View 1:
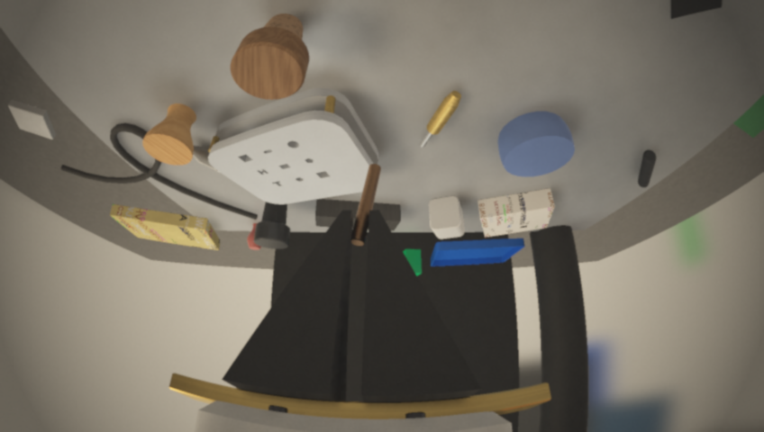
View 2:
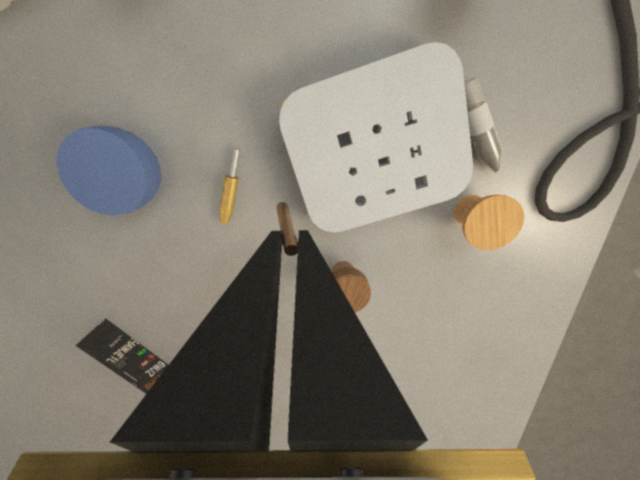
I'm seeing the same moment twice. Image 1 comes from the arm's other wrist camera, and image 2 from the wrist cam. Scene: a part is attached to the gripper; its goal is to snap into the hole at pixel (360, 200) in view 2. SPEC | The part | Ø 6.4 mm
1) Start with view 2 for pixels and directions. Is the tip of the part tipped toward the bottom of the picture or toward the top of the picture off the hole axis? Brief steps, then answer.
Tip at (282, 207)
30 mm back along its center line: (288, 235)
If it were straight, that would be at (276, 226)
The difference has a component of 9.5 px toward the bottom of the picture
At about 2.11 px/mm, that's 9.5 / 2.11 = 4.5 mm
Its tail end leans asin(4.5 / 30) = 9° that way, so its tip points toward the top of the picture
Final answer: Up
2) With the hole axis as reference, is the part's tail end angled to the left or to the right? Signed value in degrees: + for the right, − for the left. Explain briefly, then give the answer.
Tip at (282, 207)
30 mm back along its center line: (288, 235)
If it were straight, that would be at (276, 226)
The difference has a component of 11.8 px to the right
At about 2.25 px/mm, that's 11.8 / 2.25 = 5.2 mm
Its tail end leans asin(5.2 / 30) = 10° that way, so its tip points to the left
Final answer: 10
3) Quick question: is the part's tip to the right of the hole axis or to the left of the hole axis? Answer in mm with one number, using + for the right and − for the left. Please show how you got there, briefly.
Tip at (282, 207), hole at (360, 200)
Gap along the axis ≈ 15.4 mm
Pushed straight in, it lands at (284, 199)
Its miss has a component of 76.3 px to the left
Scale that way ≈ 1.7 px/mm
Offset = 76.3 / 1.7 = 44.9 mm
Final answer: -44.9
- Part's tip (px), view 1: (375, 167)
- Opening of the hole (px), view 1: (293, 144)
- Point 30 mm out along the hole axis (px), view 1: (285, 193)
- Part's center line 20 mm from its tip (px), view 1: (367, 199)
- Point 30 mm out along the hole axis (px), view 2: (370, 216)
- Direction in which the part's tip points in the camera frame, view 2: [-0.18, -0.50, 0.85]
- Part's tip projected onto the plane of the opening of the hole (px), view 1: (375, 142)
